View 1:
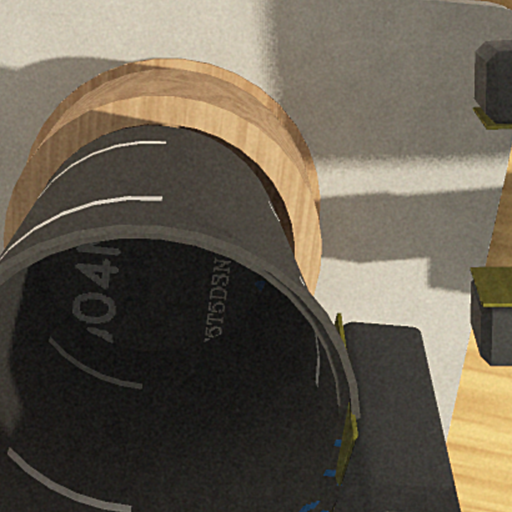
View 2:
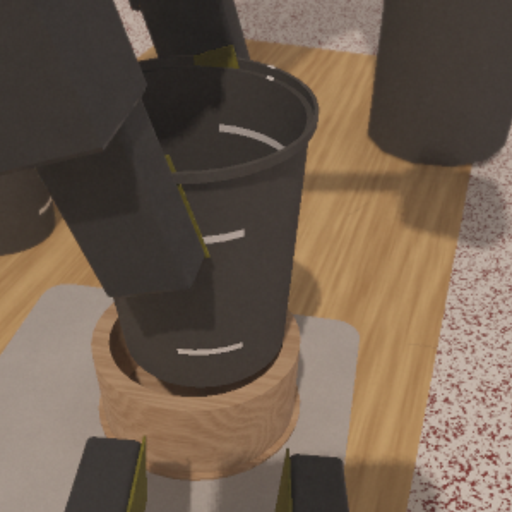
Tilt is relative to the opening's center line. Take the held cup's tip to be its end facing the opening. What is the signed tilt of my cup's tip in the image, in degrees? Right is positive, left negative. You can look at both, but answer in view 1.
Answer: -3°
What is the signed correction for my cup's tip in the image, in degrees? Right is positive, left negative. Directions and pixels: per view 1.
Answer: 3°
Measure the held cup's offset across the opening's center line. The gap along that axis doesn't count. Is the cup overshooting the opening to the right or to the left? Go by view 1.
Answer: left
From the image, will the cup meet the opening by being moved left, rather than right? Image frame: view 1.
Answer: No
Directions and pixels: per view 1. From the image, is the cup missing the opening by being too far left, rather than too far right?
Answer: Yes
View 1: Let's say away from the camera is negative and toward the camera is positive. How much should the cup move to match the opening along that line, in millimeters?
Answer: -2 mm
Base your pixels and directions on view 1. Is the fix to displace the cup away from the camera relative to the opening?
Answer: Yes
